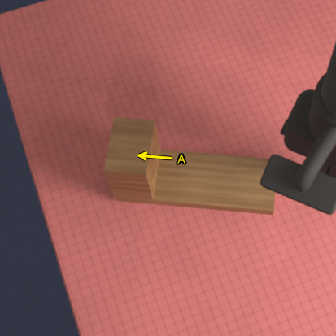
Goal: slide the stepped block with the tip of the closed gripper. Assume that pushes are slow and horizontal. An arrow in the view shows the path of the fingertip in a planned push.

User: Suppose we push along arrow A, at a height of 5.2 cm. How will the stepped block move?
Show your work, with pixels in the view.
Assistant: The push goes from (170, 158) to (139, 155).
In the view, it goes mostly left.
The center of mass is at (161, 168). Projected to the push's height, it's at (159, 157).
The push's line passes through the center of mass.
Pushing left, through the center of mass, slides it with almost no turn.
Answer: It slides along with almost no turn.
